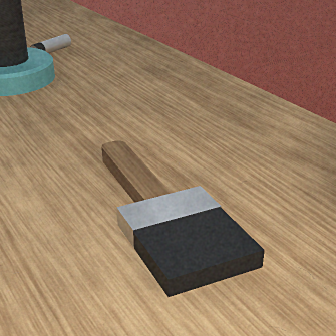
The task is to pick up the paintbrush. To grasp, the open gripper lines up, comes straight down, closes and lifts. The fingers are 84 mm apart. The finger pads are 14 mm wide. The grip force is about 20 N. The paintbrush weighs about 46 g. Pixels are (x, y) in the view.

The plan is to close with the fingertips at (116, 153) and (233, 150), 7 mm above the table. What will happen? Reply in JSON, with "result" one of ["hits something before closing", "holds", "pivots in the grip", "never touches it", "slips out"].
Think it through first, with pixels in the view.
Way in: a finger hits the paintbrush at (116, 143).
Answer: {"result": "hits something before closing"}
